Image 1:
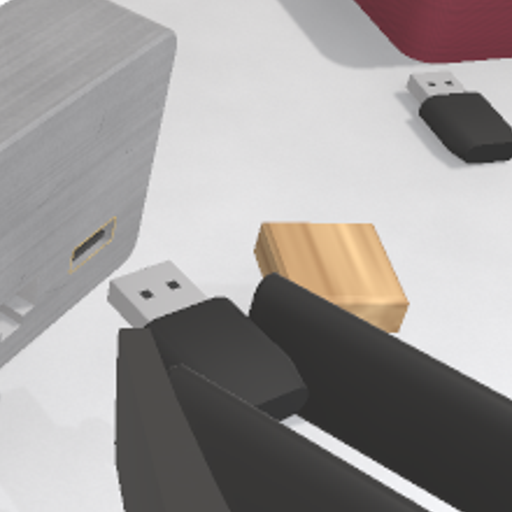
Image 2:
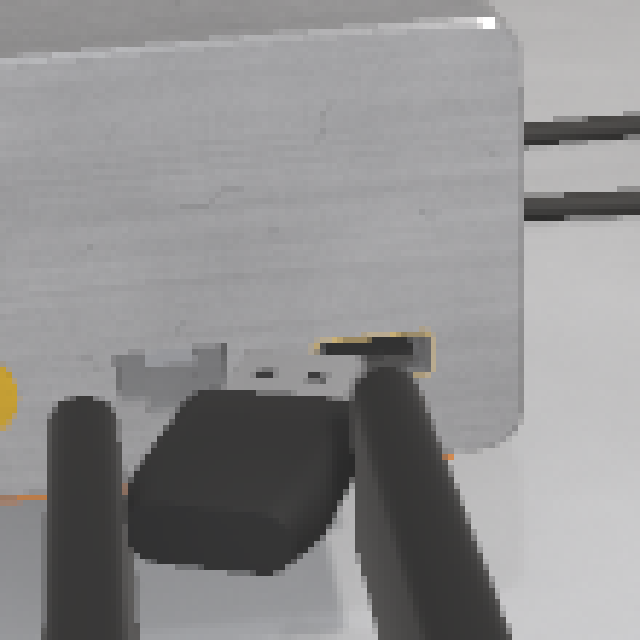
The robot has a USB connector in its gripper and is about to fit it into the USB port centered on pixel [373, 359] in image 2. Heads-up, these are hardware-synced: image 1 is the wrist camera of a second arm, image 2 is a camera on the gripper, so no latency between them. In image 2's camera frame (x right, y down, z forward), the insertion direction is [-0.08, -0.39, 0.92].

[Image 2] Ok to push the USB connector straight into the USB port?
Not yet. Swing the USB connector's tail end 20° right and 7° farther from the camera, pivoting on its leading end. Move the USB connector 7 mm right and 8 mm farther from the camera. Then slide it straight in.
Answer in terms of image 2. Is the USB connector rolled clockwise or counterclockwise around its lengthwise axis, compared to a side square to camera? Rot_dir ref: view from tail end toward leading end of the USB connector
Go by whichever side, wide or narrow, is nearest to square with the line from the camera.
Counterclockwise
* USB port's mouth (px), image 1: (92, 244)
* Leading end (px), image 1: (137, 279)
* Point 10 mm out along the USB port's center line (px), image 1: (139, 271)
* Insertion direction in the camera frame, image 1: [-0.78, -0.45, 0.44]
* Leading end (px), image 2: (306, 371)
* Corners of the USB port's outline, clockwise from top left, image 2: (315, 344), (428, 332), (429, 373), (318, 385)
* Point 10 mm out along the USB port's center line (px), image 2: (387, 401)
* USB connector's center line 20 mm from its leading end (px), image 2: (251, 464)
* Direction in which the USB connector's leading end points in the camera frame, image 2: [0.29, -0.36, 0.89]
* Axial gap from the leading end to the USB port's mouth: 14 mm
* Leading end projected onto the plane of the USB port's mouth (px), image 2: (291, 312)
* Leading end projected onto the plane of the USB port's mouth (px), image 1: (68, 239)
